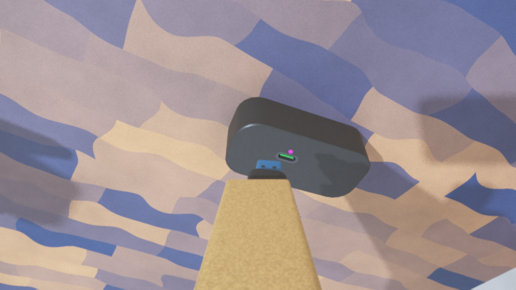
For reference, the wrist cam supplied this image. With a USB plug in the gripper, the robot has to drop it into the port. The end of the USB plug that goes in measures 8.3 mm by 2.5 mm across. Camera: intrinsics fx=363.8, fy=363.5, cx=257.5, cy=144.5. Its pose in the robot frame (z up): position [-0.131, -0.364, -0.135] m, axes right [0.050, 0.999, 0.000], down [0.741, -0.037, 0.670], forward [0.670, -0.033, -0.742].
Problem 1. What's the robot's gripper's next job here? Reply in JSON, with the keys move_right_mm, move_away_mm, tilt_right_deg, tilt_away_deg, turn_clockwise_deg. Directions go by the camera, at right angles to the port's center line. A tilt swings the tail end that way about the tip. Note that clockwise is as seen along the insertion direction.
{"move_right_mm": 6.7, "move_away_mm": 33.8, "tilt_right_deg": 7, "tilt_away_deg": 4, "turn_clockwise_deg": 21}
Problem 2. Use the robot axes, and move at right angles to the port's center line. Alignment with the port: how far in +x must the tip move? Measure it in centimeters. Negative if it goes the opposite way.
+3.35
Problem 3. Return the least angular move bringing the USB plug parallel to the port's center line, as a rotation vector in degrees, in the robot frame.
[-7, 3, 0]
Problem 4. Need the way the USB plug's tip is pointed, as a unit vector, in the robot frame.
[0.06, 0.12, -0.99]
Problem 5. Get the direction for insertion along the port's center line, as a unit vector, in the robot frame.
[0.00, 0.00, -1.00]
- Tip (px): [269, 162]
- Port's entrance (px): [286, 157]
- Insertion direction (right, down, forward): [0.00, -0.67, 0.74]
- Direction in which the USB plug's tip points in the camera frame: [0.13, -0.63, 0.77]
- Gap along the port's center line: 3.67 cm
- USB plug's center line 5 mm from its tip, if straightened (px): [270, 173]
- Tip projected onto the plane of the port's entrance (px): [267, 98]
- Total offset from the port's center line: 3.45 cm
